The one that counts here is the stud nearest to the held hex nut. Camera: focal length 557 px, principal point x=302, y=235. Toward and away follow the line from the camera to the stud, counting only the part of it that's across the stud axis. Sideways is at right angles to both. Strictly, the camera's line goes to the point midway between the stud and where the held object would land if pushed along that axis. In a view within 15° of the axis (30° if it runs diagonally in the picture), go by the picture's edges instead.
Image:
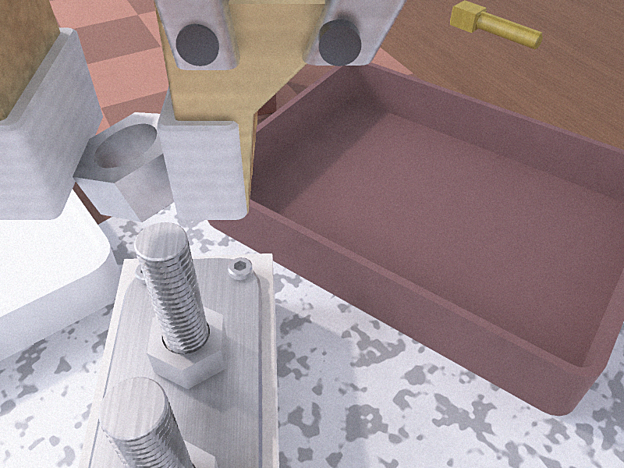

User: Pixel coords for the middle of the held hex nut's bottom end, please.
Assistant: x=150, y=185

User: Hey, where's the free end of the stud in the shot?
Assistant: x=160, y=239

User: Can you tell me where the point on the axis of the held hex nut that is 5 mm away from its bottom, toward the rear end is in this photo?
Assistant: x=136, y=162

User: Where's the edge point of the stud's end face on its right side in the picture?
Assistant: x=186, y=233

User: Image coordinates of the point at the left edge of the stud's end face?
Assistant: x=134, y=246

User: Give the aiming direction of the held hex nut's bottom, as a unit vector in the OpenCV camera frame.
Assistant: [0.28, 0.67, 0.69]

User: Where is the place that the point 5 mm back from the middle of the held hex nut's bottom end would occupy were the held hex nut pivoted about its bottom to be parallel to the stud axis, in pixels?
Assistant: x=144, y=161

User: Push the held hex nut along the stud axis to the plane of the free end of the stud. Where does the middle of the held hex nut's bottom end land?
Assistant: x=165, y=239

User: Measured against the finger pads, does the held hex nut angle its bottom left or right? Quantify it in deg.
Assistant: 16 deg right

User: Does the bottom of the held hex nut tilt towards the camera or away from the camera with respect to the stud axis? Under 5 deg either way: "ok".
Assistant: Towards

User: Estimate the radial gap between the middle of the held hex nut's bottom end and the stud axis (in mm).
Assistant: 0.9
